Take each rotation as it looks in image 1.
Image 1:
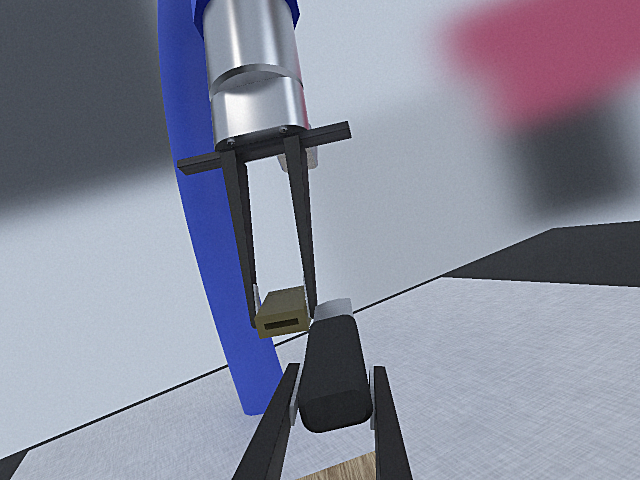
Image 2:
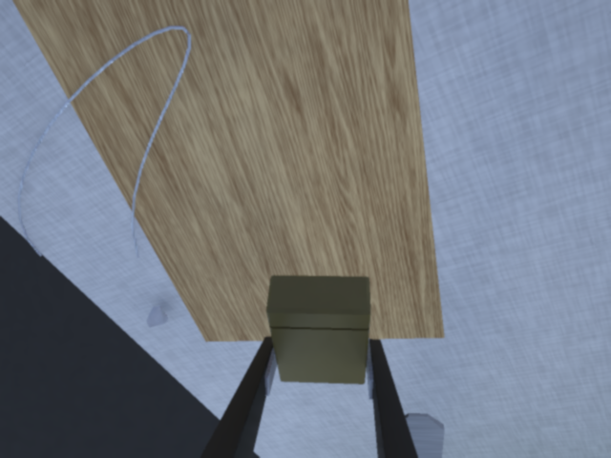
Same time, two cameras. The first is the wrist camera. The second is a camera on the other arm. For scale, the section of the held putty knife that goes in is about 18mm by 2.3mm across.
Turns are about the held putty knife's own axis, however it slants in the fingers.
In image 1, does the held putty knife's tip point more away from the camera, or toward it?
away
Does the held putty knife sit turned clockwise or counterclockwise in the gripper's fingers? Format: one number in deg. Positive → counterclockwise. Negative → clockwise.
14.6
